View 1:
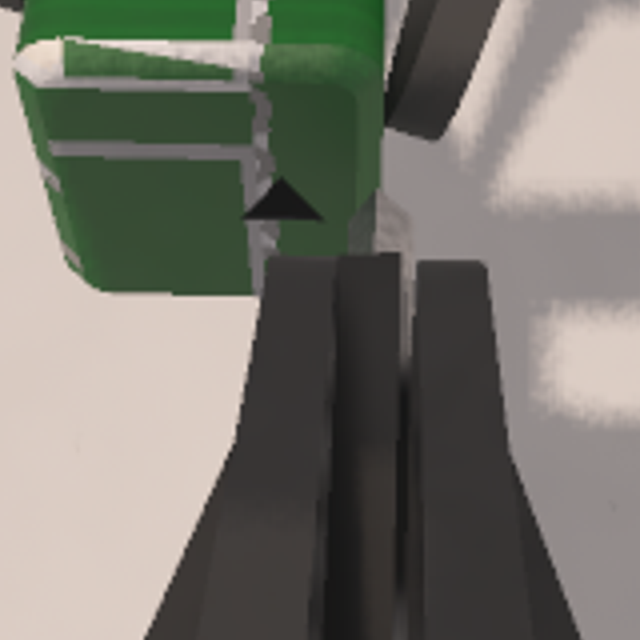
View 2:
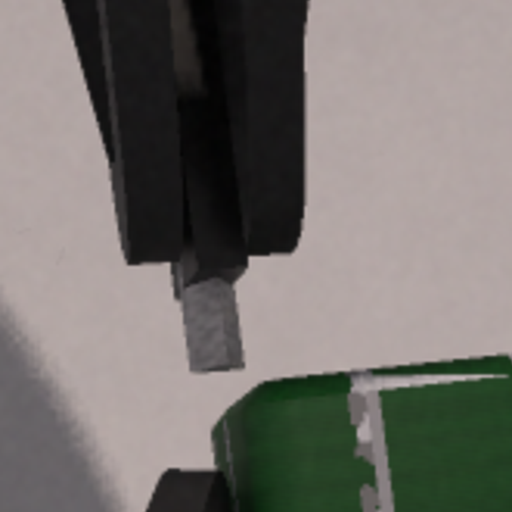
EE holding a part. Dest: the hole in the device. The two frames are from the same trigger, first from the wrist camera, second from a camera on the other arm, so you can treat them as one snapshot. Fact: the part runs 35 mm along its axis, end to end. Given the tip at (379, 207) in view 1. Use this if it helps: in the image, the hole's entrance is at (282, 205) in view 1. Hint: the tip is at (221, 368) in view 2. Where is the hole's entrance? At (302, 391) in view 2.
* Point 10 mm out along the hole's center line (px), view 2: (288, 280)
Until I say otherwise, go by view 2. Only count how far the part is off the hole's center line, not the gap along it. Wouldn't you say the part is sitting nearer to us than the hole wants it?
Yes
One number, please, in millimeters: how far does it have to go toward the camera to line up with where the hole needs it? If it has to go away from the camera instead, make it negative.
-4.5 mm
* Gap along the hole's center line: 2.4 mm
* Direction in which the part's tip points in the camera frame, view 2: [0.13, 0.99, -0.02]
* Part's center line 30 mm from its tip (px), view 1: (367, 602)
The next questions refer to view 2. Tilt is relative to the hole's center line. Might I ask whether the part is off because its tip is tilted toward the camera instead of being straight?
Yes
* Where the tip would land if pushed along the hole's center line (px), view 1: (380, 181)
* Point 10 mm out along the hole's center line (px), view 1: (275, 317)
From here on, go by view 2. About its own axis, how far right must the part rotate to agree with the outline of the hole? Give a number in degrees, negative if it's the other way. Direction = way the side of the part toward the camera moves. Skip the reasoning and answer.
-6
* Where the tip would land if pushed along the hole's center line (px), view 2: (224, 396)
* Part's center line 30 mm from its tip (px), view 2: (176, 22)
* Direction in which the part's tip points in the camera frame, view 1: [0.03, -0.87, 0.49]
